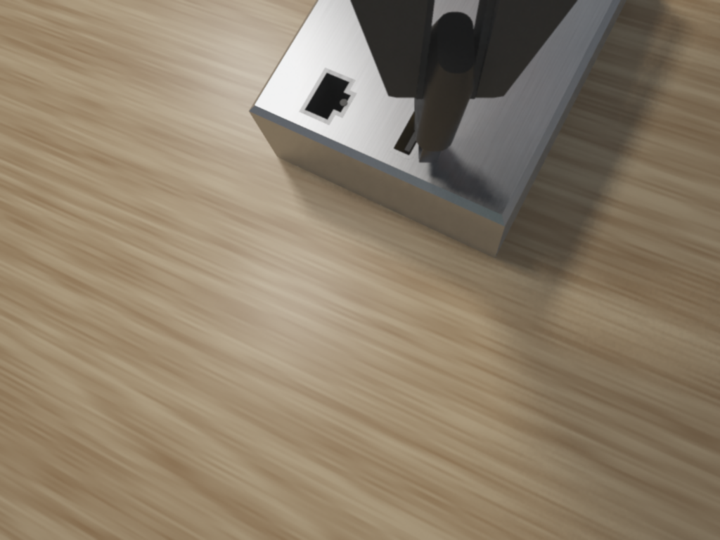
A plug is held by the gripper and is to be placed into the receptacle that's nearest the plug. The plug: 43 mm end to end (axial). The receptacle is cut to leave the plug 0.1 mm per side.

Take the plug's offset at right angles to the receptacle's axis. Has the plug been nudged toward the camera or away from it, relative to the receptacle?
Toward it
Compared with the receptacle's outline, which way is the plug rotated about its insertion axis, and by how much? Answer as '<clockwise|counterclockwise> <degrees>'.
counterclockwise 28
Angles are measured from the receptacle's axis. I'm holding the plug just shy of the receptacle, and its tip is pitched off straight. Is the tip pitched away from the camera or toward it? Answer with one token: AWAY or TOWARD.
AWAY
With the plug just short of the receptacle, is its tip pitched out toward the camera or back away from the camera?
Back away from the camera
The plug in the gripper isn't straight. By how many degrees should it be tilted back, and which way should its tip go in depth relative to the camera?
4°, tip toward the camera
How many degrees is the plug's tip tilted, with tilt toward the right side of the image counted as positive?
-8°
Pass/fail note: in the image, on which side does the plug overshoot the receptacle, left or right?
Right
